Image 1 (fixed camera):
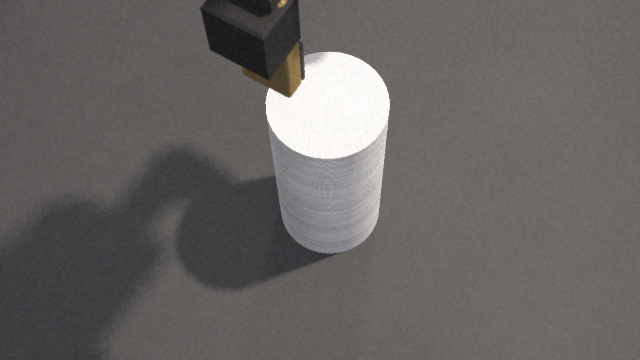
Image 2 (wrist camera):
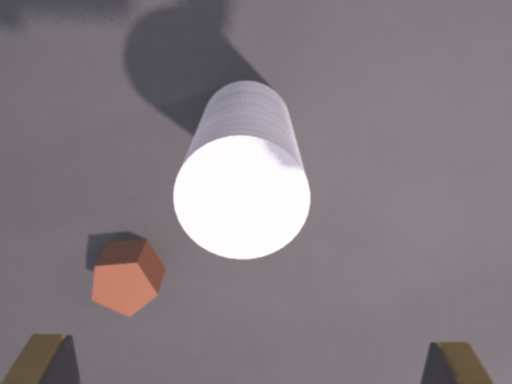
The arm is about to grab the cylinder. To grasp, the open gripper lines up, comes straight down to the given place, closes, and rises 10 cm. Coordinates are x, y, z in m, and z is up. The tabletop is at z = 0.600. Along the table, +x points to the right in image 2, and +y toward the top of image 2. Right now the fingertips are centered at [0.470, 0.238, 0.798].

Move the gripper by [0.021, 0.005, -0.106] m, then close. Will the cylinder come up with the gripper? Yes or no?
No

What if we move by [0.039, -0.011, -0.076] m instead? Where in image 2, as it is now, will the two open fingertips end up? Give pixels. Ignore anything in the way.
[244, 244] and [449, 249]

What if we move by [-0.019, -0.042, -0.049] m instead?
[91, 349] and [312, 354]
